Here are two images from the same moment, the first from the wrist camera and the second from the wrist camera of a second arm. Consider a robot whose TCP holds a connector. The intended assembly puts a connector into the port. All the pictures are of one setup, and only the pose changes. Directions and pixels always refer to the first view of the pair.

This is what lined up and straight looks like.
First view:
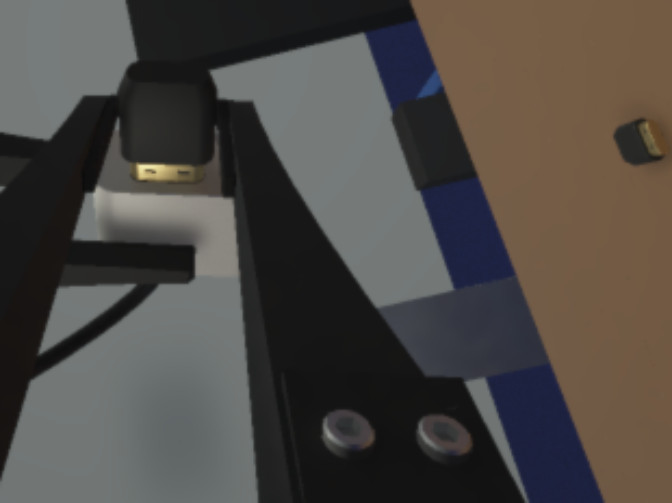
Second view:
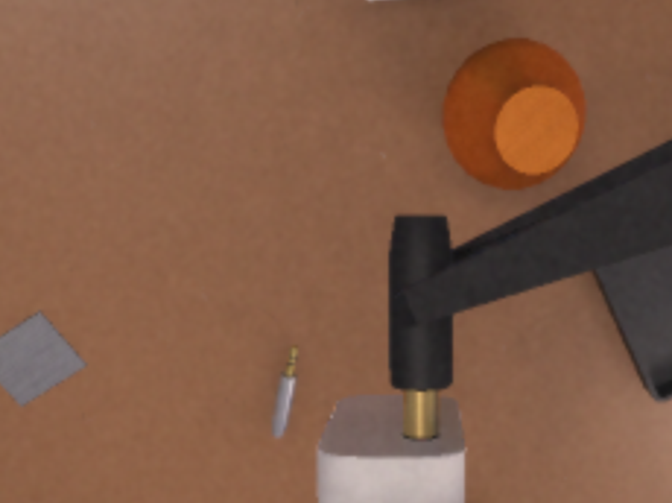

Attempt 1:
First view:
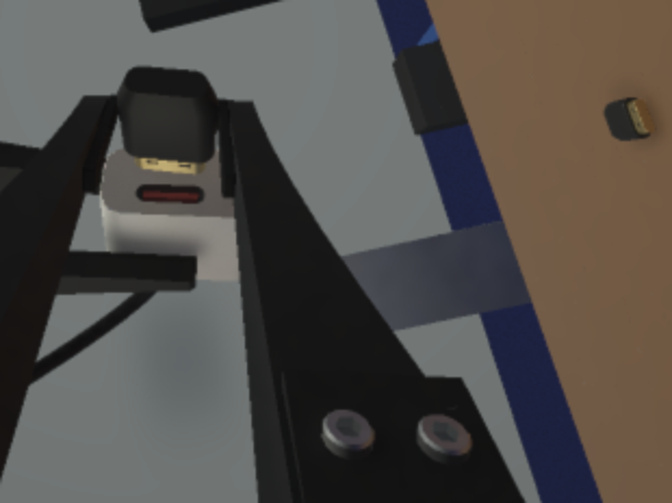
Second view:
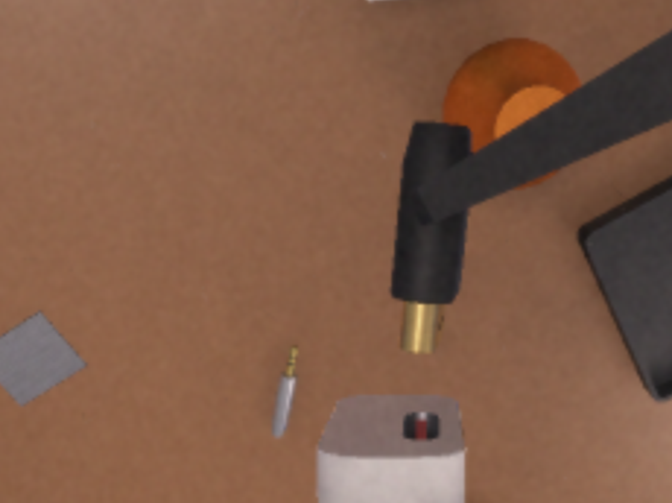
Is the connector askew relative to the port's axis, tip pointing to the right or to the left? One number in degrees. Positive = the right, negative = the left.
2
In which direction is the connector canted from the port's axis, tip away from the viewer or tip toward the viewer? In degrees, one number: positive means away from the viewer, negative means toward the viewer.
6
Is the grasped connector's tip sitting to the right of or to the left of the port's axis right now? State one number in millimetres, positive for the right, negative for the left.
0.0
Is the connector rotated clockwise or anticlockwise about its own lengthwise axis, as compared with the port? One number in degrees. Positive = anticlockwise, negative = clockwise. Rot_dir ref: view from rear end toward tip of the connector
-5
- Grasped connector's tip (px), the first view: (170, 162)
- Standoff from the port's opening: 13.9 mm

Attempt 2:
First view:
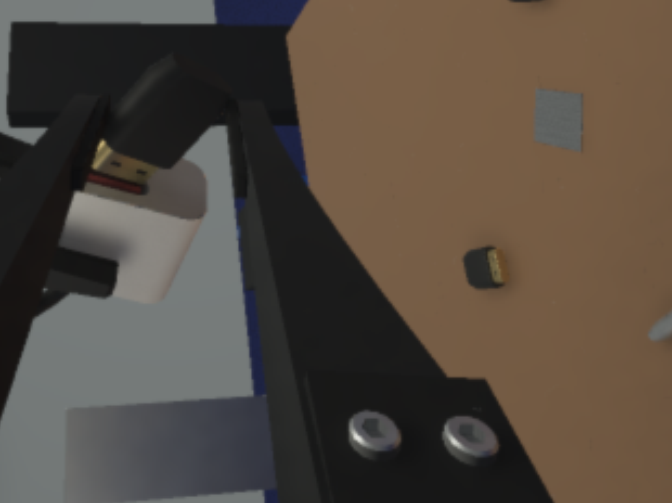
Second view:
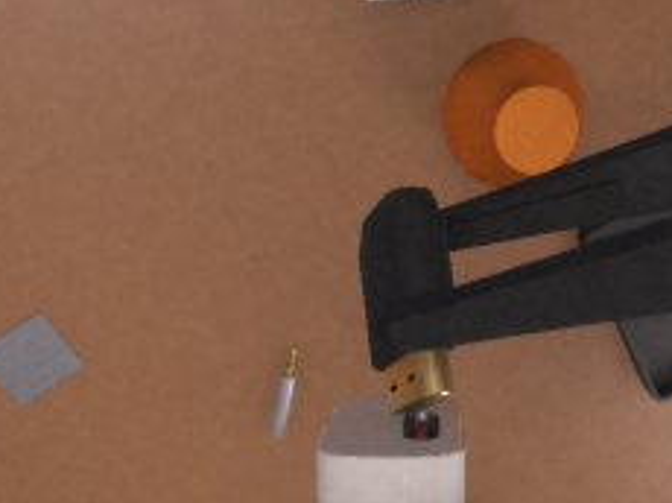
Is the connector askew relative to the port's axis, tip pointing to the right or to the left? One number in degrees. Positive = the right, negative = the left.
-19
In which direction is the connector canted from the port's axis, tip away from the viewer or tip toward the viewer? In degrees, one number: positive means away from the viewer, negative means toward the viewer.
-11
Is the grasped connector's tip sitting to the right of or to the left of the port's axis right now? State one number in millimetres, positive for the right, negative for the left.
-0.1
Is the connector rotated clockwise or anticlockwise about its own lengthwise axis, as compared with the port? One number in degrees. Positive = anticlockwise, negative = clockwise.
23
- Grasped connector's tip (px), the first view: (116, 169)
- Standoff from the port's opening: 3.6 mm

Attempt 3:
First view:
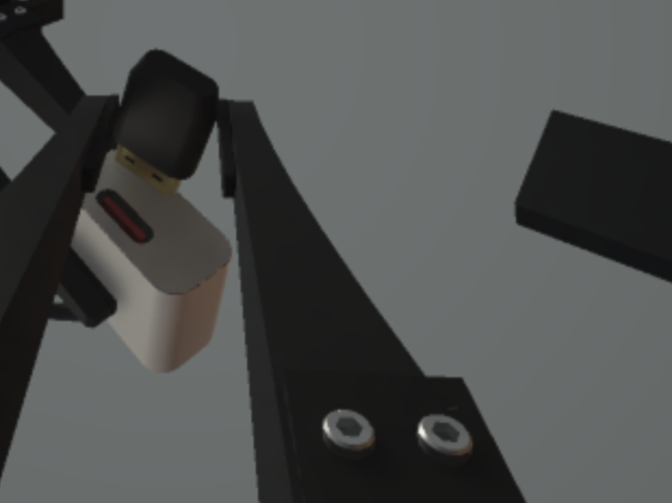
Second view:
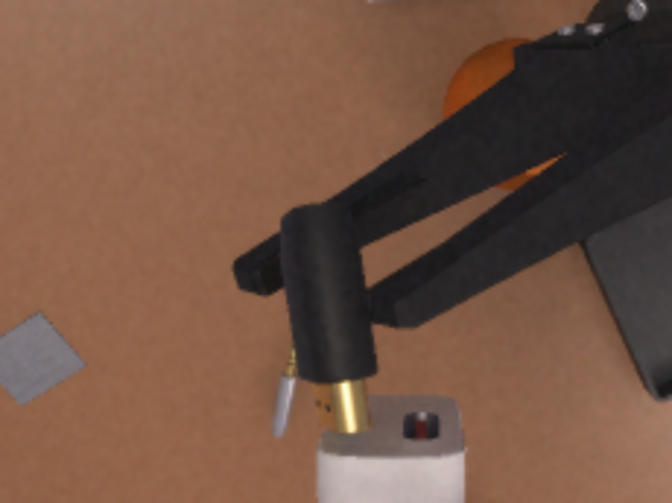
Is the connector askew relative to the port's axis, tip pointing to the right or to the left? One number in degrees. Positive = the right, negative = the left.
-10
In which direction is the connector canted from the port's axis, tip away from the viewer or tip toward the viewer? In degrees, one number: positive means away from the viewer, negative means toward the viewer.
-1
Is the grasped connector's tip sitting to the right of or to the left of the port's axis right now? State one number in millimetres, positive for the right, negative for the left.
4.6
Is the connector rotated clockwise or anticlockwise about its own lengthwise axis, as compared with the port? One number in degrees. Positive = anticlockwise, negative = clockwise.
17
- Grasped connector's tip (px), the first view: (146, 172)
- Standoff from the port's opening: 1.5 mm
